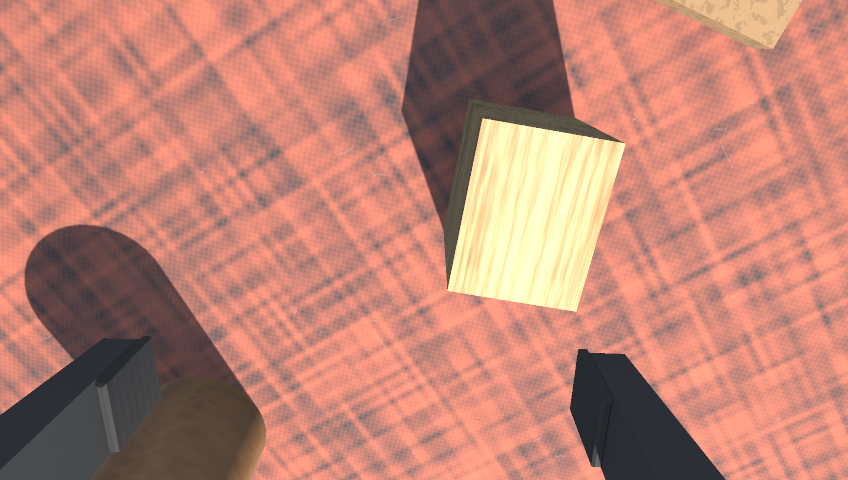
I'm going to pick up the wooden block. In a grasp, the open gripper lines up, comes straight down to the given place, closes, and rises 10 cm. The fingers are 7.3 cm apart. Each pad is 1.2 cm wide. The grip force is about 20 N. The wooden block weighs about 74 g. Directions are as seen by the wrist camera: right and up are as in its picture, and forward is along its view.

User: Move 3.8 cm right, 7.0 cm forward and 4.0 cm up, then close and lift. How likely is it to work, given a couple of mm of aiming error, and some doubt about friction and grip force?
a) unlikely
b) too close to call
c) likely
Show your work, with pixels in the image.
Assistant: Open fingertips: (396, 181) and (637, 188)
Their height above the table: 4.9 cm
Way in: clear.
The fingers overlap it by 0.9 cm from their tips.
Width at the pads: 4.1 cm
Once gripped, the pads press on it about 5° from head-on.
Weight: about 74 g
Center of mass: (517, 195), 0.8 cm horizontally from the middle of where it's gripped
The pads can hold that.
Answer: c

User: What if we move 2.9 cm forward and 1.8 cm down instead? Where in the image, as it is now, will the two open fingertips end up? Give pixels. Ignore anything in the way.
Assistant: (219, 416) and (538, 426)

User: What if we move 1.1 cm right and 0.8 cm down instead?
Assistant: (217, 412) and (633, 425)

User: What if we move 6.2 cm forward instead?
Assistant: (261, 317) and (514, 324)

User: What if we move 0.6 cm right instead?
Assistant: (192, 366) and (608, 379)
